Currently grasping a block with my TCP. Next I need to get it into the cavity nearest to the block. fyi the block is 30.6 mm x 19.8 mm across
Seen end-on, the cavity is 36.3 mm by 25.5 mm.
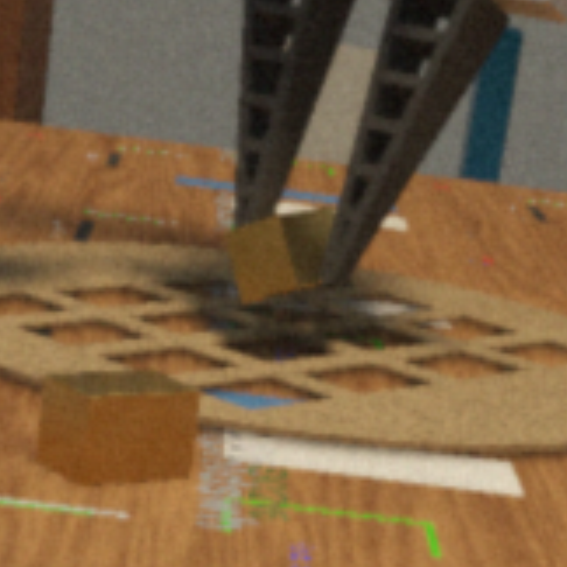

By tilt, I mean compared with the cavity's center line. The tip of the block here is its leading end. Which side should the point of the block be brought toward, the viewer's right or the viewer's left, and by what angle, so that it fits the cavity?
The viewer's left, 22.8°
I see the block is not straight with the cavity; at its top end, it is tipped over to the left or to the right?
It is tipped to the left.
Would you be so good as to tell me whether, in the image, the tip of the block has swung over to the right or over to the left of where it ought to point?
It has swung 22.8° over to the right.
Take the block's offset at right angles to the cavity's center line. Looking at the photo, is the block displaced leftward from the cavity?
No
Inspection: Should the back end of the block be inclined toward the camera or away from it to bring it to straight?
The back end should be inclined 12.5° toward the camera.
